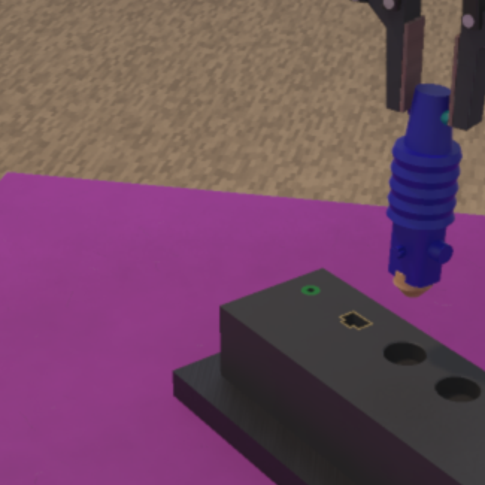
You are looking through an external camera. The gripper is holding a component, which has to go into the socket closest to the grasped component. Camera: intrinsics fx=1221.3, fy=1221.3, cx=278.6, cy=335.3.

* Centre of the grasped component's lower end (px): (412, 293)
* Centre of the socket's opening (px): (405, 352)
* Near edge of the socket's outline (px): (404, 364)
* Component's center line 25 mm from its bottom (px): (417, 239)
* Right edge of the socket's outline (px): (426, 354)
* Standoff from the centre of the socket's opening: 28 mm
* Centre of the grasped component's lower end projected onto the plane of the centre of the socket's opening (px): (407, 350)
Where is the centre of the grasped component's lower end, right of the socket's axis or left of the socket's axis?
Right
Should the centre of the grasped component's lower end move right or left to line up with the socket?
Left
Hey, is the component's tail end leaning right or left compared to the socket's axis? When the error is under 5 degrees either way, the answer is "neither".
neither
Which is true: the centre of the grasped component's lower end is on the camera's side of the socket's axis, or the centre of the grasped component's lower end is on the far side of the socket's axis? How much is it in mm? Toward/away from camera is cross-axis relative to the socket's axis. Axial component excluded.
2 mm to the far side
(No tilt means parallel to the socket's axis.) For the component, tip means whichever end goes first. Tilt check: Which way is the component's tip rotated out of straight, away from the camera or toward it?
The tip is rotated 2° toward the camera.
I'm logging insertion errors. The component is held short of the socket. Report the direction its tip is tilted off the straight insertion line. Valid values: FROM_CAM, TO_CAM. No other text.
TO_CAM
